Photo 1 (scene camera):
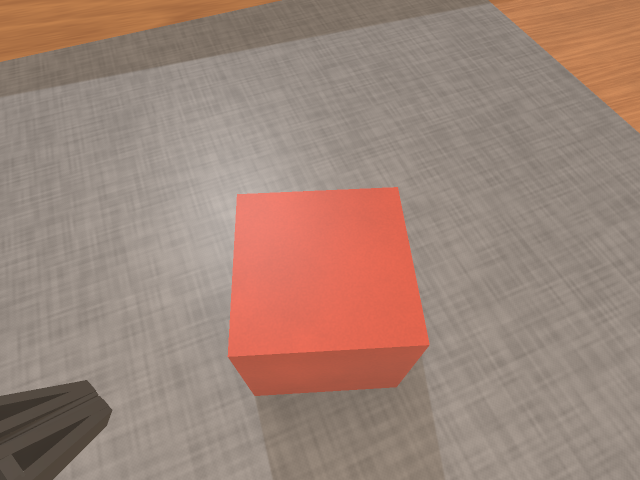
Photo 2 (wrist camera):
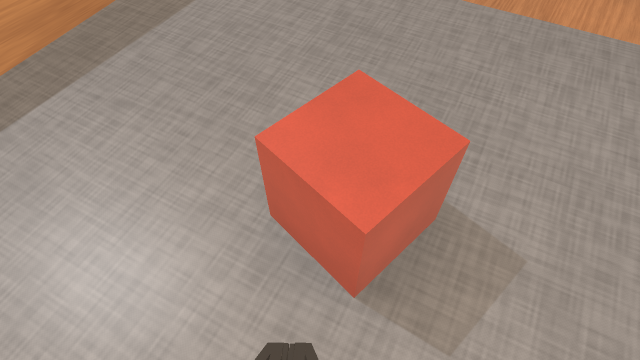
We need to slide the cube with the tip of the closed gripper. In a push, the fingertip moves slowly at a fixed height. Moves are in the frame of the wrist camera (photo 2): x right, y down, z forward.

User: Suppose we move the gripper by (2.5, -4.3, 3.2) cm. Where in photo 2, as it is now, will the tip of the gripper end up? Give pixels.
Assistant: (361, 202)

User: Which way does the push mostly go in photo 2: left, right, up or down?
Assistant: up

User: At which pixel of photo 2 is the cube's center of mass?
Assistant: (356, 183)

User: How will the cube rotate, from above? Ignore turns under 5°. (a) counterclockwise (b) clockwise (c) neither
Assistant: a
